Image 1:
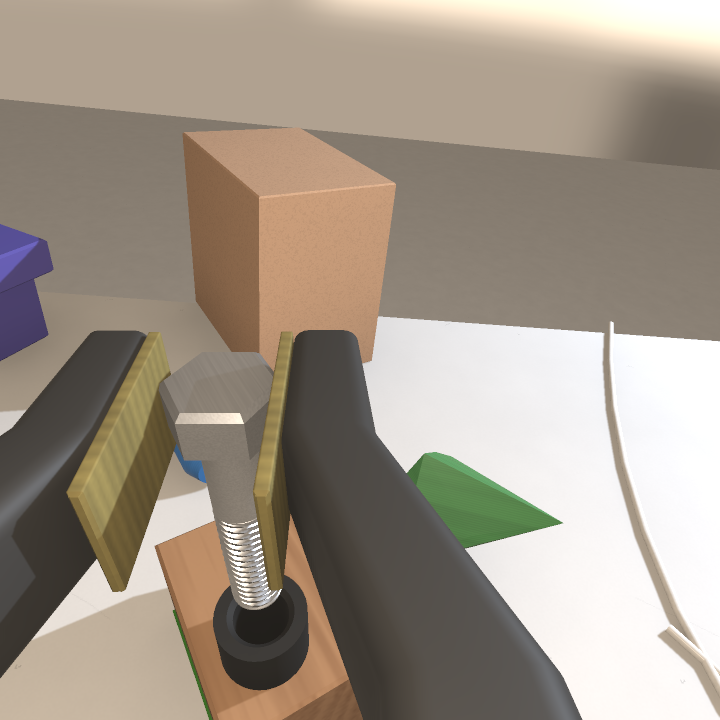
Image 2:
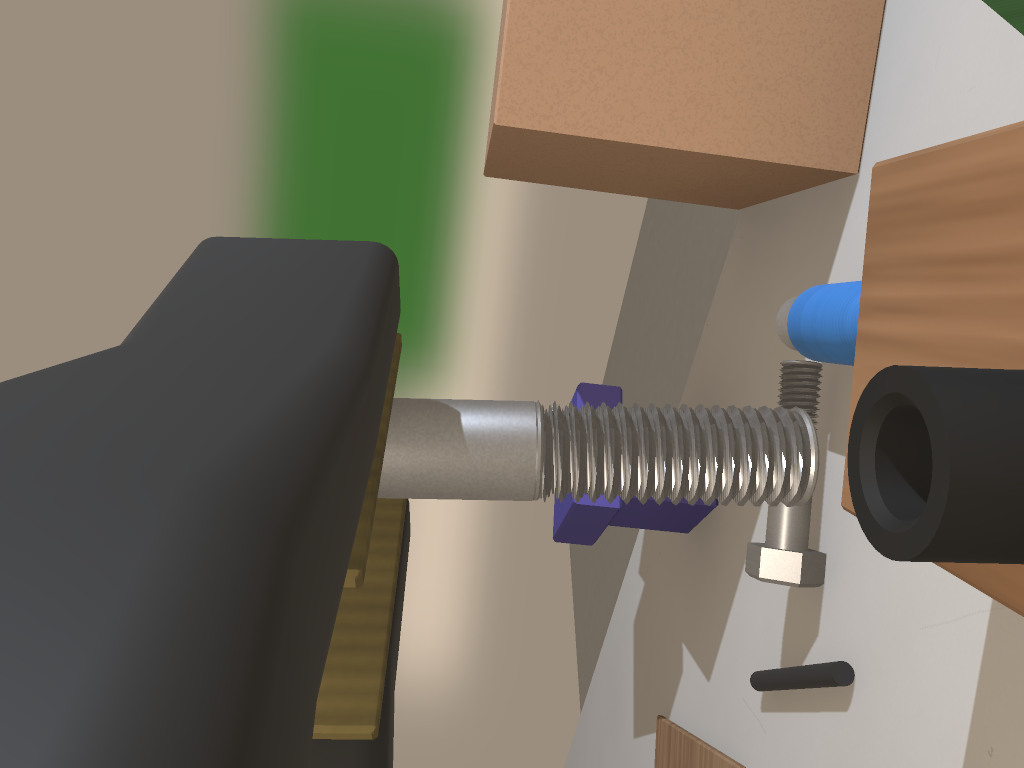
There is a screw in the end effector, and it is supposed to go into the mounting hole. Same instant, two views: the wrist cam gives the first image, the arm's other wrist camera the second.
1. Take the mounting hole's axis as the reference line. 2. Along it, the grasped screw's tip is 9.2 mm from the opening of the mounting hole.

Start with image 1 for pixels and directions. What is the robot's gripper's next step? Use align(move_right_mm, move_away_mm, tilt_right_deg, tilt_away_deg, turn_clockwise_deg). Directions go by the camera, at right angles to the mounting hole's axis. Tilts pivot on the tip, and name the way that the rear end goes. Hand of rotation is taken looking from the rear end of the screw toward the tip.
align(-0.1, -0.3, 1, -1, 0)
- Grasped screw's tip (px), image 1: (257, 587)
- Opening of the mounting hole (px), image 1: (260, 613)
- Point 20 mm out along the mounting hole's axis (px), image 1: (252, 557)
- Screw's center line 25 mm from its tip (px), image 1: (242, 505)
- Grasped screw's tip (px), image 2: (800, 456)
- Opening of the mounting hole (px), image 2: (892, 462)
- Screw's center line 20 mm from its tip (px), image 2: (598, 452)
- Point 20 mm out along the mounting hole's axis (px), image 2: (694, 456)
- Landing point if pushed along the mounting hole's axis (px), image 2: (891, 459)
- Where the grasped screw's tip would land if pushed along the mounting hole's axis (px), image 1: (261, 611)
